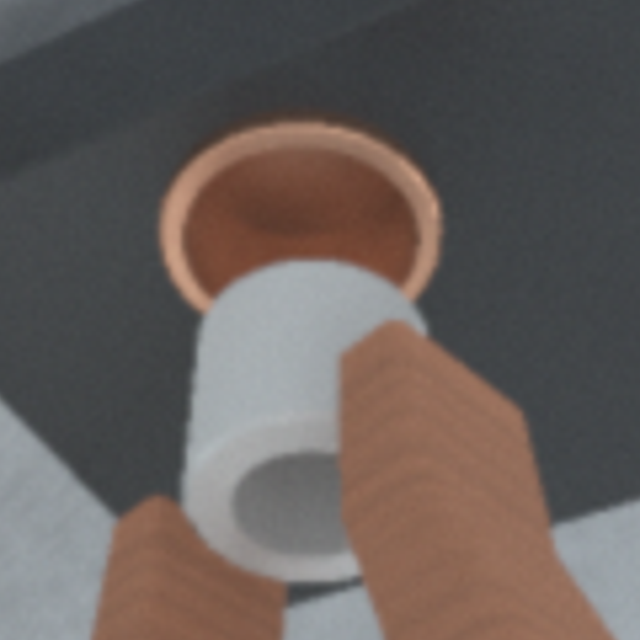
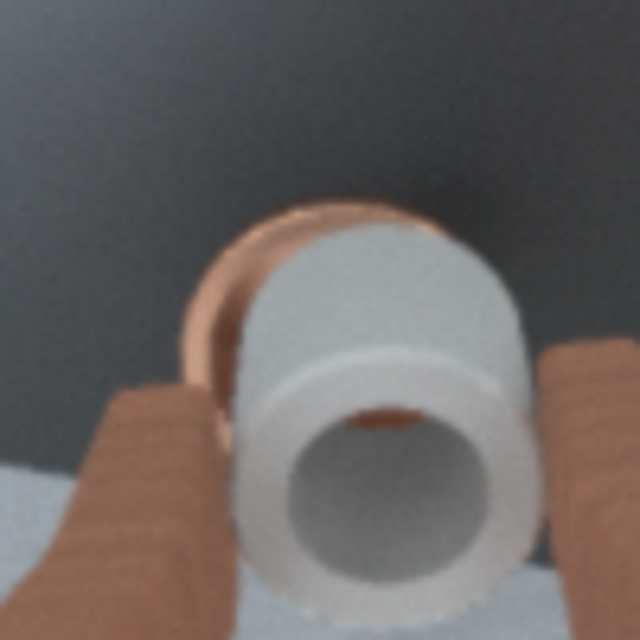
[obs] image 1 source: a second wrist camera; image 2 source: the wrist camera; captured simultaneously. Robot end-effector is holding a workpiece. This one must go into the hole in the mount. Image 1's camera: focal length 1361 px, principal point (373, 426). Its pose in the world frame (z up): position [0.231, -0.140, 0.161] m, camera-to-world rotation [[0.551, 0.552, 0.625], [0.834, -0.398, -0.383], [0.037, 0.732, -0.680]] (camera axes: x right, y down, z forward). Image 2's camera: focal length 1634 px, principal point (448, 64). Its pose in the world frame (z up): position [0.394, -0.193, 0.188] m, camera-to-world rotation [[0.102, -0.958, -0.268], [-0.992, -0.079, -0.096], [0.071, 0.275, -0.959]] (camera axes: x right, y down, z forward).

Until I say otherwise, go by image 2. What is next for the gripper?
Swing the workpiece's rear end 2° towards the camera, pivoting on its leading end. Move the workpiece 3.7 mm left and 6.0 mm away from the camera. Then push it straight in.
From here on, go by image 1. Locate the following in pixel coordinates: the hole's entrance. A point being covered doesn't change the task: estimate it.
(301, 244)
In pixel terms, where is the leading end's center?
(313, 350)
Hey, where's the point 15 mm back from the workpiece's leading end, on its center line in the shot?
(311, 440)
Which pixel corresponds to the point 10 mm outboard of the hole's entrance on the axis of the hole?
(301, 299)
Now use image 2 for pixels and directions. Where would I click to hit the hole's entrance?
(345, 358)
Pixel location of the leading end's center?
(381, 353)
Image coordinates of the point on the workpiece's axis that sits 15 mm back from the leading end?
(385, 434)
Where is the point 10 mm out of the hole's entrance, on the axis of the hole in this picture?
(346, 404)
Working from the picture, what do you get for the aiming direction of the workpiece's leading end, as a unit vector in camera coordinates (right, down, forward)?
[-0.06, -0.31, 0.95]
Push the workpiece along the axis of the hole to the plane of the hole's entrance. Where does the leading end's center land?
(378, 304)
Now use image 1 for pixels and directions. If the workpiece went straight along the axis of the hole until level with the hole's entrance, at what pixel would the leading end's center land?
(312, 287)
